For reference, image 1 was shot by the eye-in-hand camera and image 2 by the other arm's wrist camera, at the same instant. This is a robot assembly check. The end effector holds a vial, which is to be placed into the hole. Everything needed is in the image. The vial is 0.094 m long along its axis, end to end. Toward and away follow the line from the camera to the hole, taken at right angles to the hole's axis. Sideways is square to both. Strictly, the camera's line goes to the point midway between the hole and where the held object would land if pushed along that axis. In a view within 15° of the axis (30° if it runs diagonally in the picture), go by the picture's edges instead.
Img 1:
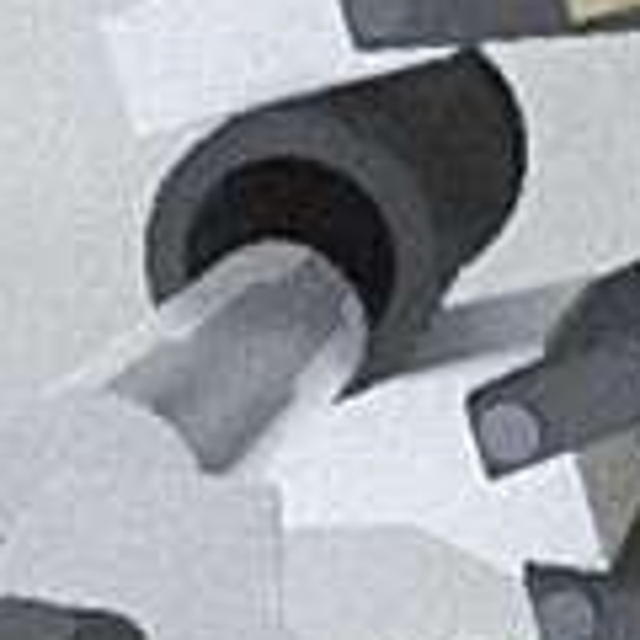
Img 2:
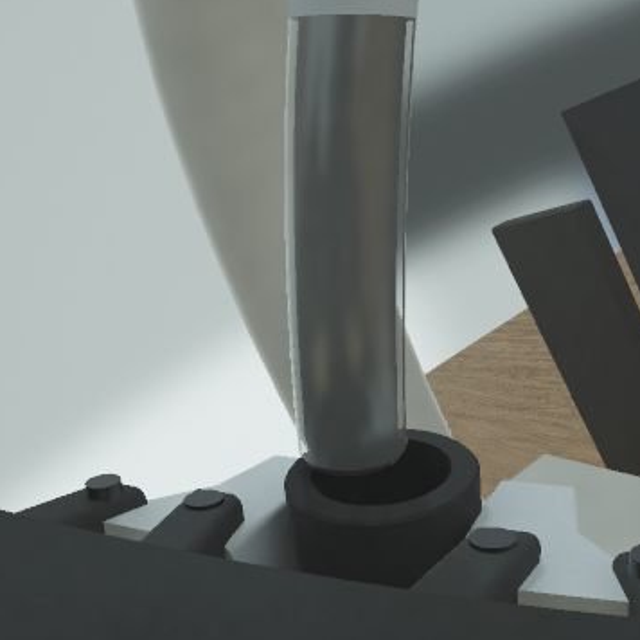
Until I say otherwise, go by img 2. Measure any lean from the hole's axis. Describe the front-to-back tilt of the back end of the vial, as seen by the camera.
Leaning toward the camera
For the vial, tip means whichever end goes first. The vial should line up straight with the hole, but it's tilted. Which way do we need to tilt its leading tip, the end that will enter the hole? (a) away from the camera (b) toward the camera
b
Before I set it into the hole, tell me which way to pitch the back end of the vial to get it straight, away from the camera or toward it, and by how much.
Away from the camera by 2°
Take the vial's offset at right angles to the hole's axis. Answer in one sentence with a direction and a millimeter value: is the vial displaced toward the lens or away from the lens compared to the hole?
It is displaced 3.3 mm away from the lens.
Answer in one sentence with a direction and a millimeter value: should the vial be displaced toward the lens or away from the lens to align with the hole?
It should be displaced 3.3 mm toward the lens.
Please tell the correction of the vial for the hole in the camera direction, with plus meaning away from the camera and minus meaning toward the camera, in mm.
-3.3 mm
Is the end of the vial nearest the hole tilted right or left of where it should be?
left
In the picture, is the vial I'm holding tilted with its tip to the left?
Yes
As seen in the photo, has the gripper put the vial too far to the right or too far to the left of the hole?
It has put it too far to the left.
